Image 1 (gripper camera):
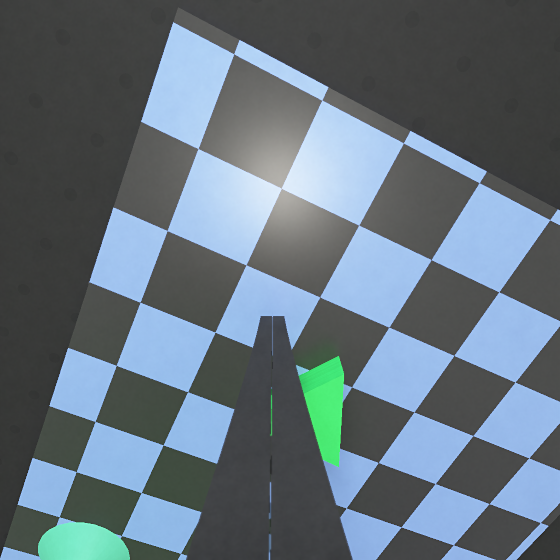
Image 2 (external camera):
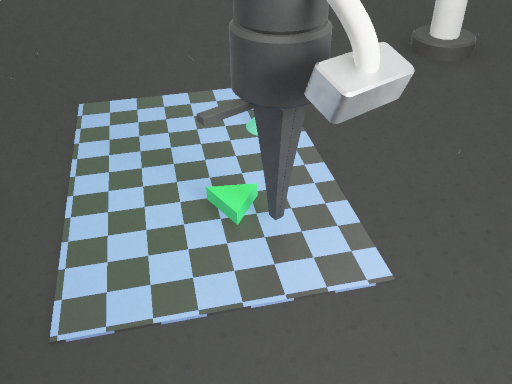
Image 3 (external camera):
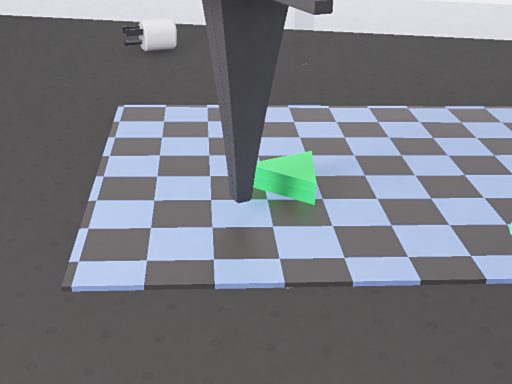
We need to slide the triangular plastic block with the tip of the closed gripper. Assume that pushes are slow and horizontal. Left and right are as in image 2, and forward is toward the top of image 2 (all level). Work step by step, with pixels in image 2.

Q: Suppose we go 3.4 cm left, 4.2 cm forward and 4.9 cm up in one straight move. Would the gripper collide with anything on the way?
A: Path of the gripper's tip: [276, 216] to [235, 140]
Height above the table: 0.7 cm to 5.6 cm
Nothing is in the way.
Answer: No.
